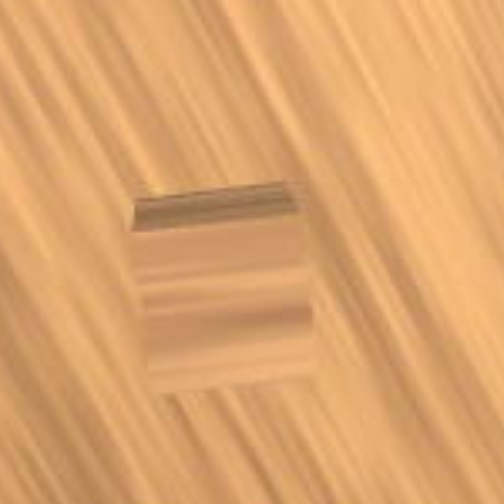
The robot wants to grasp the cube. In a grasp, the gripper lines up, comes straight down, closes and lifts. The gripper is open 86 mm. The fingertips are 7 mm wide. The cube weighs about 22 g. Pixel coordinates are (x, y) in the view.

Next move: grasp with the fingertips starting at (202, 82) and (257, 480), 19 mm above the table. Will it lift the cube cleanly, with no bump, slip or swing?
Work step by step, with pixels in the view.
Way in: clear.
The fingers overlap it by 14 mm from their tips.
Width at the pads: 33 mm
Once gripped, the pads press on it head-on.
Weight: about 22 g
Center of mass: (222, 283), 2 mm horizontally from the middle of where it's gripped
The pads can hold that.
Answer: Yes.
